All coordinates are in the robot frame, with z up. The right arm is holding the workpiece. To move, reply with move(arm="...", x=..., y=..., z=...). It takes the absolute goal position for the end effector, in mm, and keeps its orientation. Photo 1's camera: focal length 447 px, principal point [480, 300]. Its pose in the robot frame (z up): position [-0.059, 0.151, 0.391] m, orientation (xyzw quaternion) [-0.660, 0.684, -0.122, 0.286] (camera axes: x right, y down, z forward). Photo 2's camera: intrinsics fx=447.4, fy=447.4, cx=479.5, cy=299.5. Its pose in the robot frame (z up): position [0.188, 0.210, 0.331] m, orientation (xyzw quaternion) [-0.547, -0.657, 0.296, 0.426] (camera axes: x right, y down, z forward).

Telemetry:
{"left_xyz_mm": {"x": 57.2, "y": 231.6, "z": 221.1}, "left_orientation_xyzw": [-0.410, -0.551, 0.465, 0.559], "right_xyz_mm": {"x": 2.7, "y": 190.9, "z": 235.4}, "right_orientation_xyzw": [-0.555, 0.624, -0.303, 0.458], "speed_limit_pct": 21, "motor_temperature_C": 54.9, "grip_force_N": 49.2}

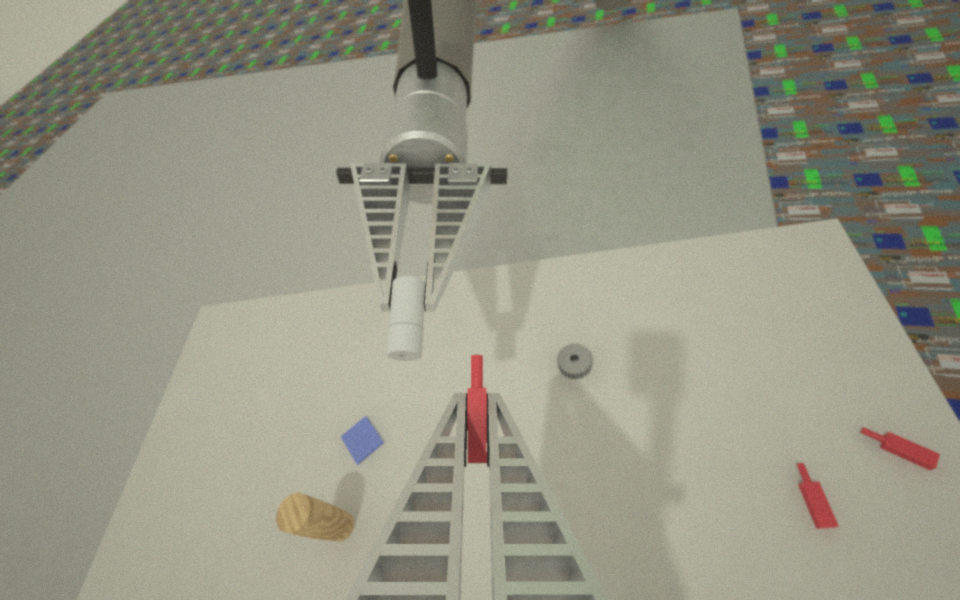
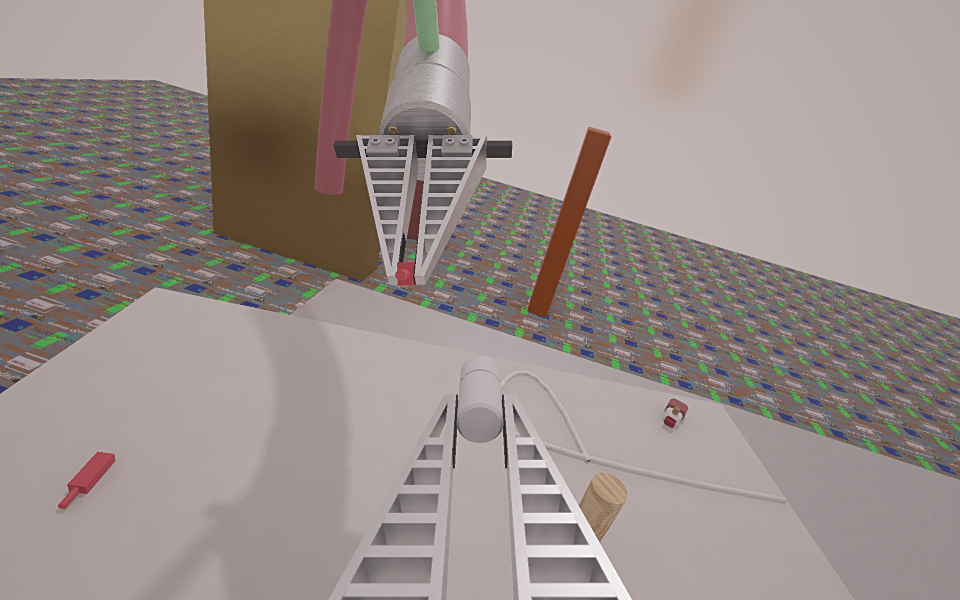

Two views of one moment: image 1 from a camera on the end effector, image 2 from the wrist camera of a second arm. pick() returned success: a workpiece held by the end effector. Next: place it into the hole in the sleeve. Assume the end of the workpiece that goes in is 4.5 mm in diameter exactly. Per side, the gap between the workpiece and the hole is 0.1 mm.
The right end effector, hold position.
move(arm="right", x=2.7, y=190.9, z=235.4)
